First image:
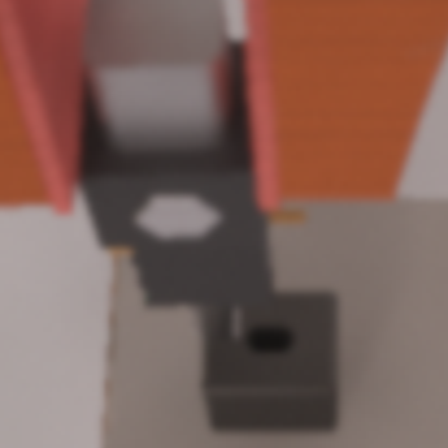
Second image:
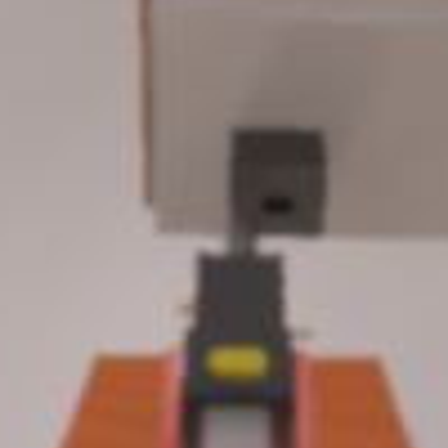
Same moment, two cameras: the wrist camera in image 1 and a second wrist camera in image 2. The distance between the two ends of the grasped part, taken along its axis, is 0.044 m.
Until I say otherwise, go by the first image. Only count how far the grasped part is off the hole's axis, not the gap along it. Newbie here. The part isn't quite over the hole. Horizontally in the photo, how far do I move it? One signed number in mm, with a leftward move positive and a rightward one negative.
-4 mm
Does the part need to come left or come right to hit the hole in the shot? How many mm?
Right, 4 mm
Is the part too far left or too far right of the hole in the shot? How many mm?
Left, 4 mm
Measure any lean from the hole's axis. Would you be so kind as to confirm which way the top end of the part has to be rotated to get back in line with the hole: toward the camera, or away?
Away
